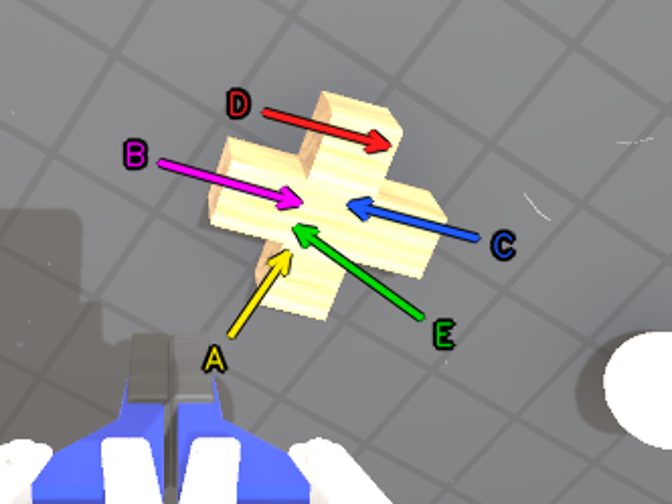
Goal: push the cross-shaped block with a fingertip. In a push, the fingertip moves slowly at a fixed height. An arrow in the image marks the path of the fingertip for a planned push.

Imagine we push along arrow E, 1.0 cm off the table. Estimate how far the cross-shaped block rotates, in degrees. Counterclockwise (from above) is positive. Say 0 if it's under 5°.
-20
